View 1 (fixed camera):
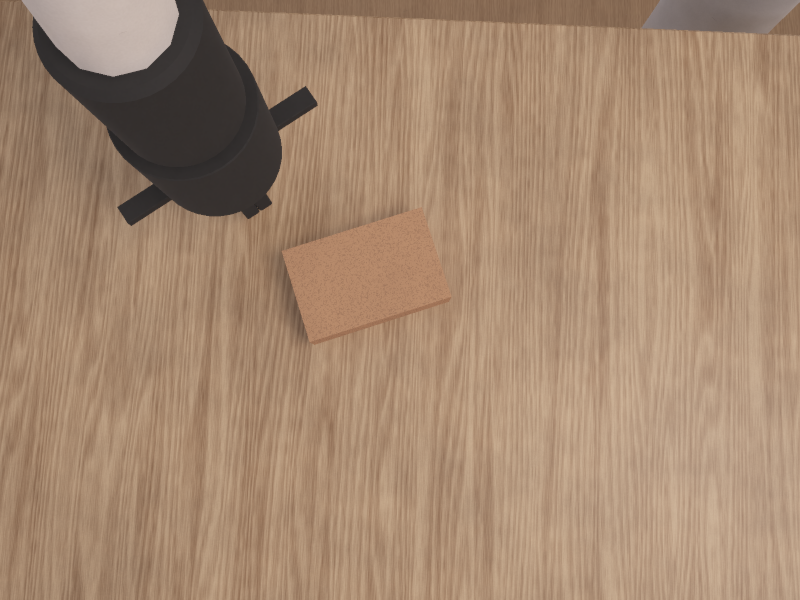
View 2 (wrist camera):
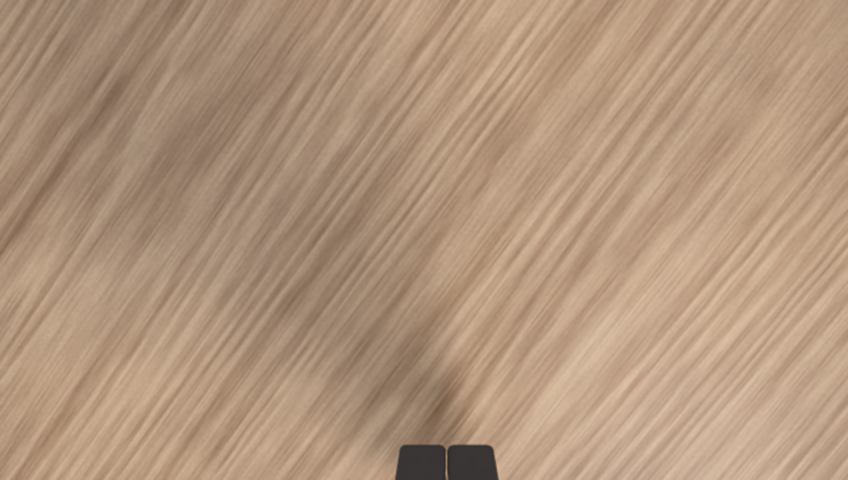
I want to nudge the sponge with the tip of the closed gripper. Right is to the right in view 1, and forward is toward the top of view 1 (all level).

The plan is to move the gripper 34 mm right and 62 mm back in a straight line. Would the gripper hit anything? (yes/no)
yes
